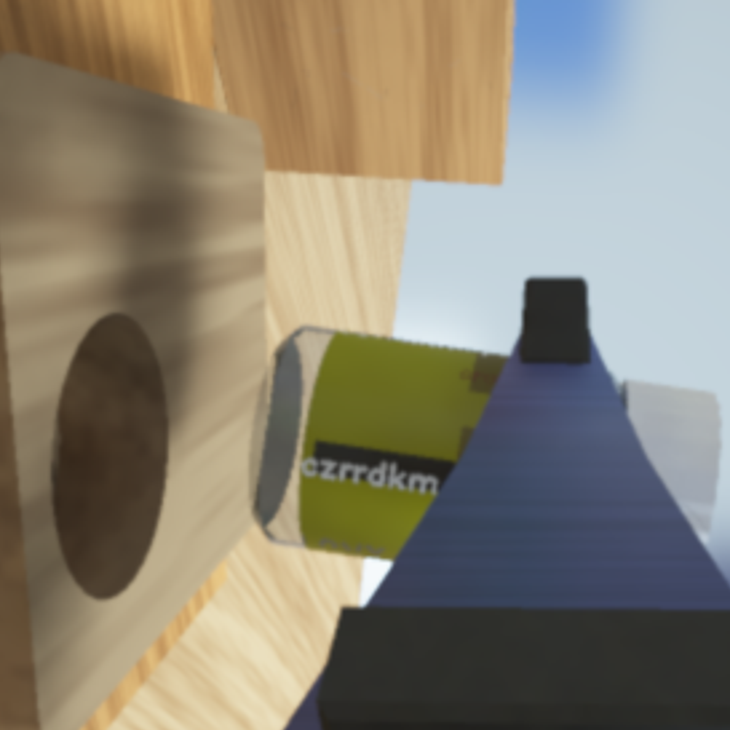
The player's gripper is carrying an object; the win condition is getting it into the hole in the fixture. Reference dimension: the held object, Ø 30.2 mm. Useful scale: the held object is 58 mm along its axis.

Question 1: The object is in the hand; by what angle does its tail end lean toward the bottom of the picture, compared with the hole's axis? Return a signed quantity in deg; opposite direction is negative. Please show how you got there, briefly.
Leading end at (277, 432)
50 mm back along its center line: (639, 487)
If it were straight, that would be at (642, 454)
The difference has a component of 33.1 px toward the bottom of the picture
At about 7.28 px/mm, that's 33.1 / 7.28 = 4.5 mm
Its tail end leans asin(4.5 / 50) = 5° that way, so its leading end points toward the top of the picture
=> 5
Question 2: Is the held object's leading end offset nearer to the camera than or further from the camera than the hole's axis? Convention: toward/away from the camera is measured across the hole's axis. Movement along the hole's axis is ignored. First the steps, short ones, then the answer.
Leading end at (277, 432), hole at (118, 457)
Gap along the axis ≈ 16.7 mm
Pushed straight in, it lands at (154, 425)
Its miss has a component of 34.6 px further from the camera
Scale that way ≈ 2.93 px/mm
Offset = 34.6 / 2.93 = 11.8 mm
=> further
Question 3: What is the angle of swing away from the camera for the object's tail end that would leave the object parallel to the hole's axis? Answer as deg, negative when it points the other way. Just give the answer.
0
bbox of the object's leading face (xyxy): [248, 337, 302, 527]
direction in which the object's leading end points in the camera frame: [-0.99, -0.15, -0.01]
